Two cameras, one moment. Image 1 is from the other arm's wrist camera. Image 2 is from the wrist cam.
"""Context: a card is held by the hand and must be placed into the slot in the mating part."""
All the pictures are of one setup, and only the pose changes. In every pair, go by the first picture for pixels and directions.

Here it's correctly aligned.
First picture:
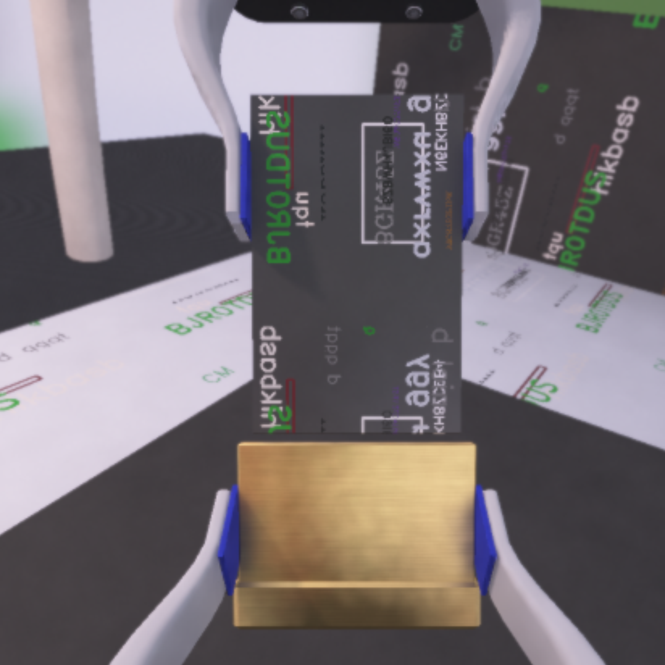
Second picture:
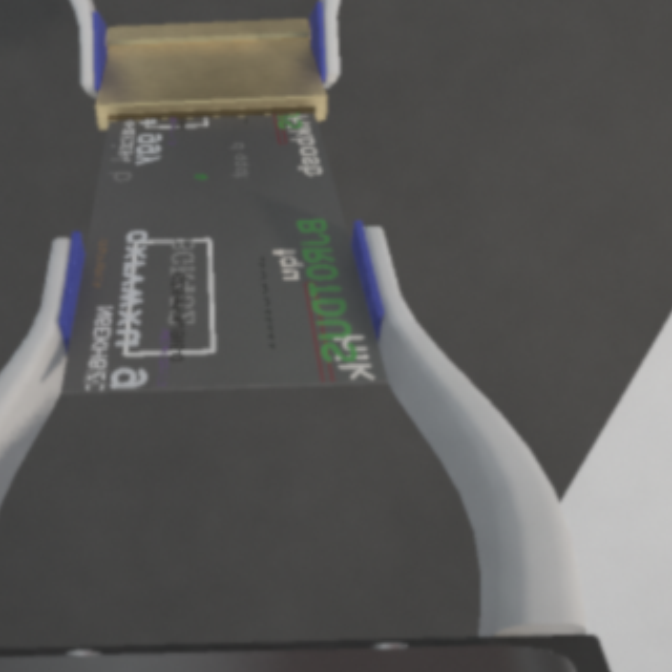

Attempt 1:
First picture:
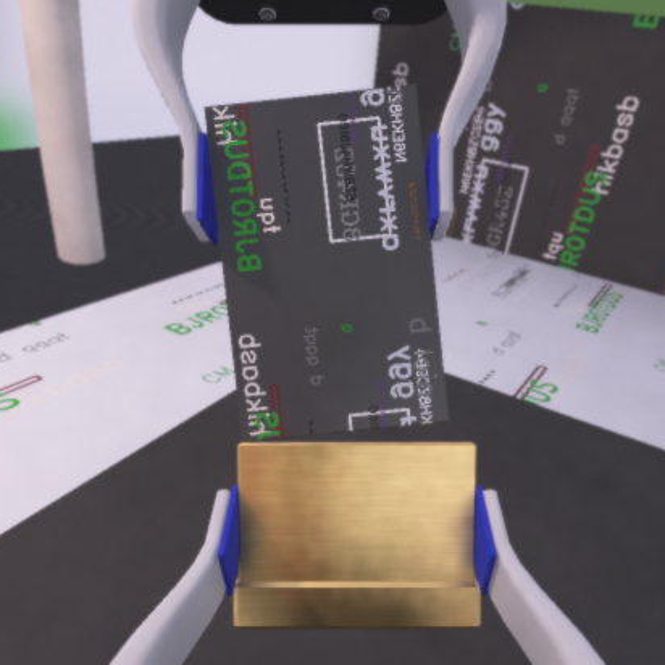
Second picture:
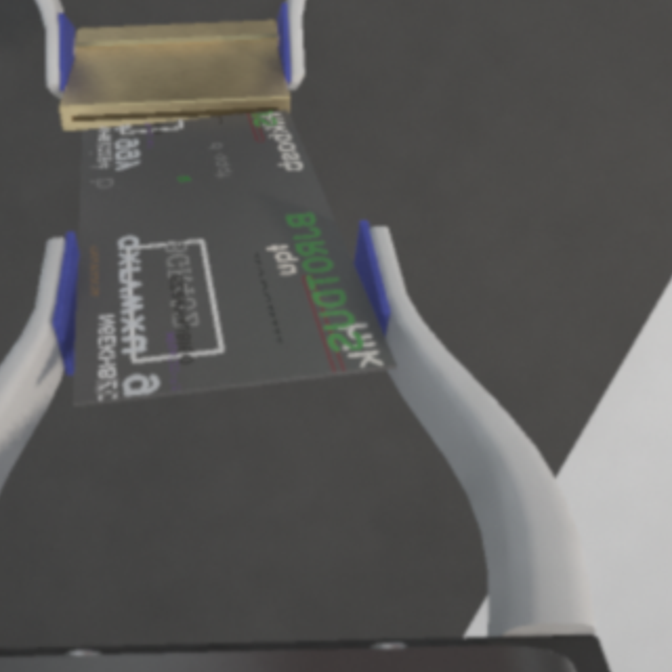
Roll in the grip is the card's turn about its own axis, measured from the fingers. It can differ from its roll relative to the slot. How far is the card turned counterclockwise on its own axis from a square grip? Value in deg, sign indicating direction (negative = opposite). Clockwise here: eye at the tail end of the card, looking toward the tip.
0
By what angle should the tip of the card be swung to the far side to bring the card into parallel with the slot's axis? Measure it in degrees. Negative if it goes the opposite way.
0
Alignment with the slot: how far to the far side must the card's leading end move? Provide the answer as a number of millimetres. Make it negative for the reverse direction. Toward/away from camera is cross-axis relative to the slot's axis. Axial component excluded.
-0.2
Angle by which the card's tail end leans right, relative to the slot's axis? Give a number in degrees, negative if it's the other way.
-6
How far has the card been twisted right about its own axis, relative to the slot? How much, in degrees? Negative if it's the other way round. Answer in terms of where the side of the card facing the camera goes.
0
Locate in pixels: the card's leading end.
(345, 431)

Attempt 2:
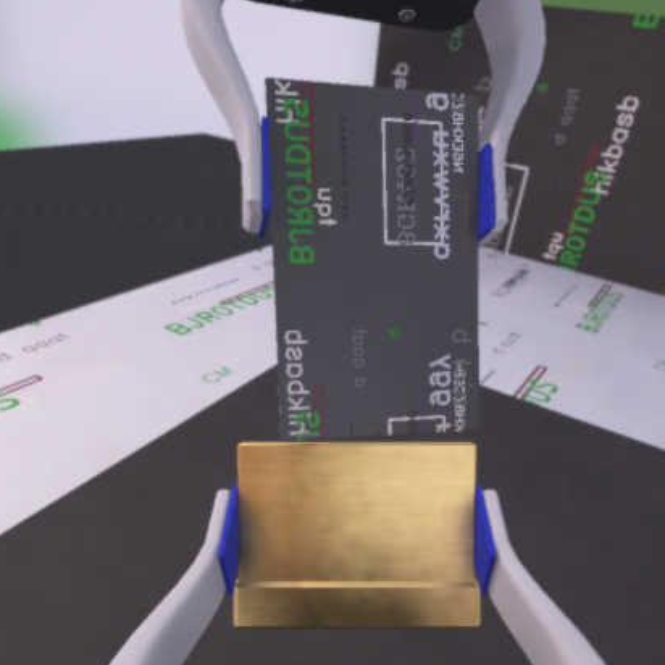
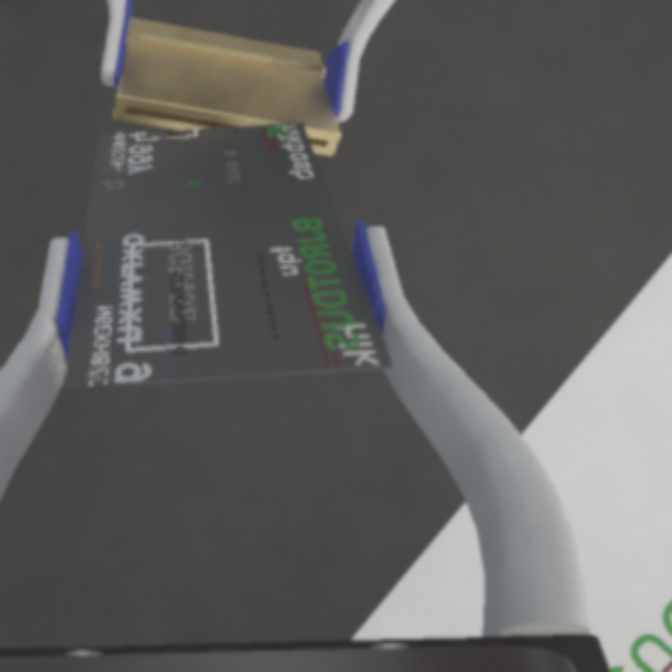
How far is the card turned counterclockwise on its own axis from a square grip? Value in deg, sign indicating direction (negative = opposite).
0
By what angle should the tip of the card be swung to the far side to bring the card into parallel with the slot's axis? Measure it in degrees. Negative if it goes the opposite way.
-4
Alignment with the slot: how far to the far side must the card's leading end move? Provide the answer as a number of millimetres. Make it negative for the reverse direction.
-1.2
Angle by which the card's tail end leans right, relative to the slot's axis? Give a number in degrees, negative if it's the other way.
-1
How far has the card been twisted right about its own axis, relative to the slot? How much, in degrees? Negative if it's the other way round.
+14
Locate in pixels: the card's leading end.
(383, 435)

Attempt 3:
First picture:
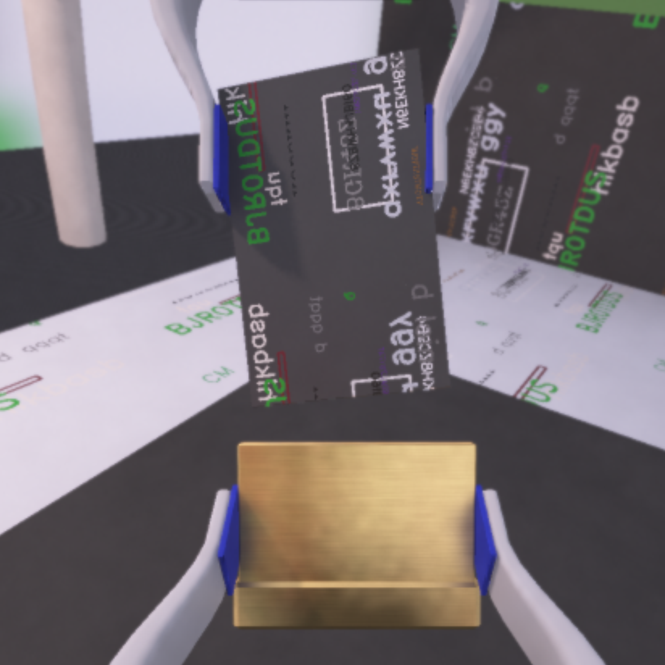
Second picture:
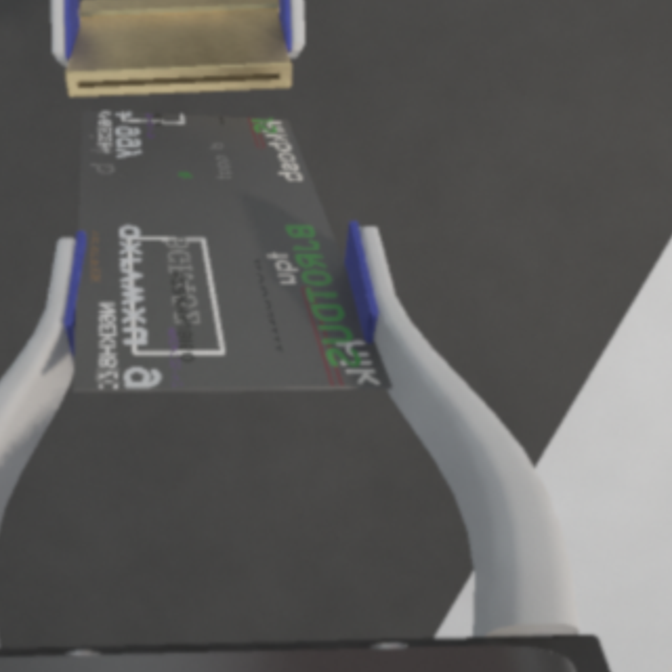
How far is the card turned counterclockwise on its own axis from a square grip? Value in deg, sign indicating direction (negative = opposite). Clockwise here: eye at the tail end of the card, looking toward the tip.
-9
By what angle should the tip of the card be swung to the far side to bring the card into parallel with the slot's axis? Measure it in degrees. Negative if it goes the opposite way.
0
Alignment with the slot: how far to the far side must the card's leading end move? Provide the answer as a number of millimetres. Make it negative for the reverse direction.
-4.1
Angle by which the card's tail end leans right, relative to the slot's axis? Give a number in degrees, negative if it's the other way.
-6
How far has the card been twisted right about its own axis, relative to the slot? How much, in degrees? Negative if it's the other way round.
-9
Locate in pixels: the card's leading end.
(348, 397)

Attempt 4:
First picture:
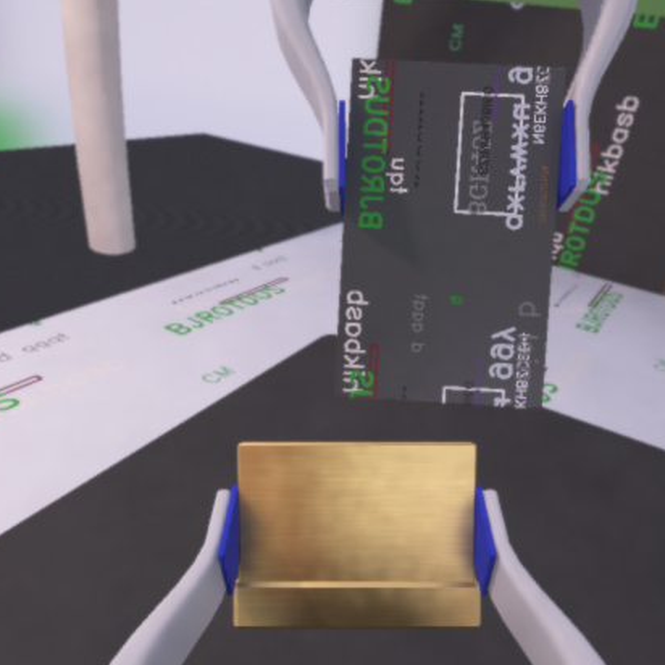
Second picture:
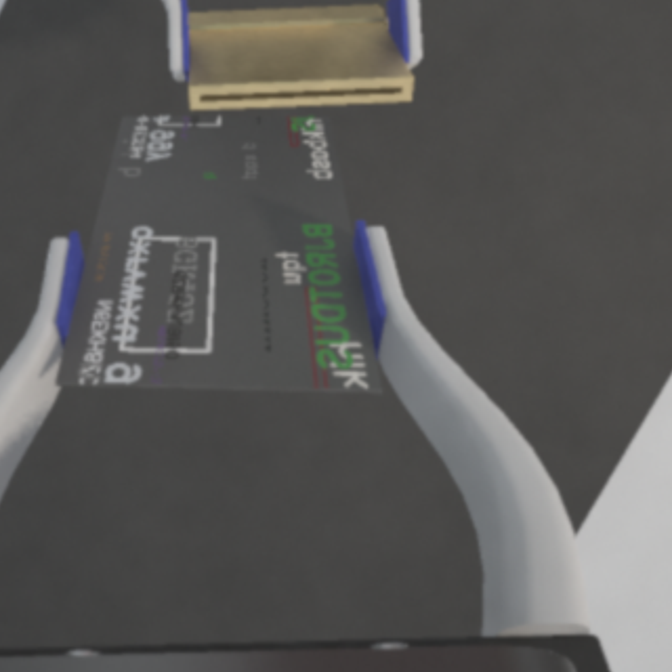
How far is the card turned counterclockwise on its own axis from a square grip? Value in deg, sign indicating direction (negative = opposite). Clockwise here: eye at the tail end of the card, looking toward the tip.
-1
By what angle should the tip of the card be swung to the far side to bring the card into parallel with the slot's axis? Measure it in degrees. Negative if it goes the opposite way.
0
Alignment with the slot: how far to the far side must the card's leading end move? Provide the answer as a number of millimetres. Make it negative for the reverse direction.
-1.6
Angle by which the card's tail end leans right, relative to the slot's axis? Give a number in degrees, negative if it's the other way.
+3
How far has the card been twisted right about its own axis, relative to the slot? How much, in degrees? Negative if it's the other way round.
-1
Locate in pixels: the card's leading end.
(437, 402)
